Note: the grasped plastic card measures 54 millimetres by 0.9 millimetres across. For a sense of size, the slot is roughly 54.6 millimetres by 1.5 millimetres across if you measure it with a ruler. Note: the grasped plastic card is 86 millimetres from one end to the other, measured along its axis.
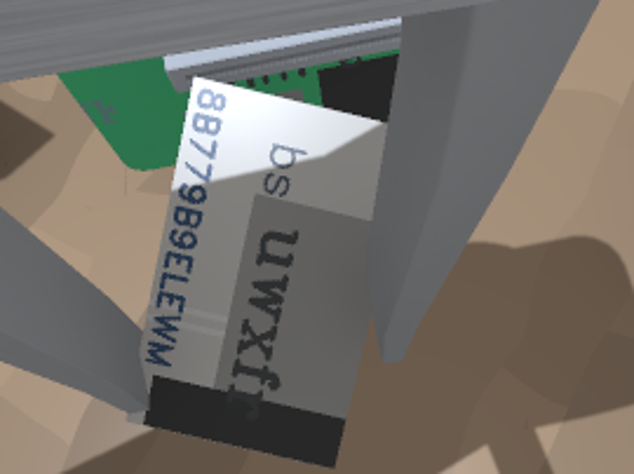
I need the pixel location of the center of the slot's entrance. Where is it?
[295, 57]
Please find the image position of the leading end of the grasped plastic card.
[305, 103]
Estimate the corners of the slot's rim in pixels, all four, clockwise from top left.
[188, 76], [401, 33], [401, 38], [190, 81]
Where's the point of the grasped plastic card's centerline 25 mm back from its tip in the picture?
[282, 206]
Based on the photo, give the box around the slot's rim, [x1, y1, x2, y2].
[188, 33, 401, 81]
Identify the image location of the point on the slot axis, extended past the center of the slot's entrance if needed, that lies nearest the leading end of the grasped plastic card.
[305, 103]
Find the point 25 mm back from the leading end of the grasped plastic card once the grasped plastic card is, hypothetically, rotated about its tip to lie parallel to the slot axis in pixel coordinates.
[324, 195]
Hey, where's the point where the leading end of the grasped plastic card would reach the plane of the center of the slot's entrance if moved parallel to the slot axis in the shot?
[295, 57]
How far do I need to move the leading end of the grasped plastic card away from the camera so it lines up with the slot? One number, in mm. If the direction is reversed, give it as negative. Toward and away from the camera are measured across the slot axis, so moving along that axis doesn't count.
0
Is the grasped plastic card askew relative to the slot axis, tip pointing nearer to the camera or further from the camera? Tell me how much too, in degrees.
Nearer, 23 deg
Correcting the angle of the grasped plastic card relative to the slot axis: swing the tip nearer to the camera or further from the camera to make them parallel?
Further
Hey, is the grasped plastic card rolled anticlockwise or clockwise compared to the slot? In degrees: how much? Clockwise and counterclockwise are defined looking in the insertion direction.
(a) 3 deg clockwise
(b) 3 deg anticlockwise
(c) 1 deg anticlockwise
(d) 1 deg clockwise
a
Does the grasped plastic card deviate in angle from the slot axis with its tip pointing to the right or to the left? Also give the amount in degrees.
Right, 25 deg
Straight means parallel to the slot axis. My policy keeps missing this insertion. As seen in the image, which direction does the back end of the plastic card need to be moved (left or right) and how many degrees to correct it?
Right, 25 degrees
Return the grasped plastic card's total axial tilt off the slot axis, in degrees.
33 deg
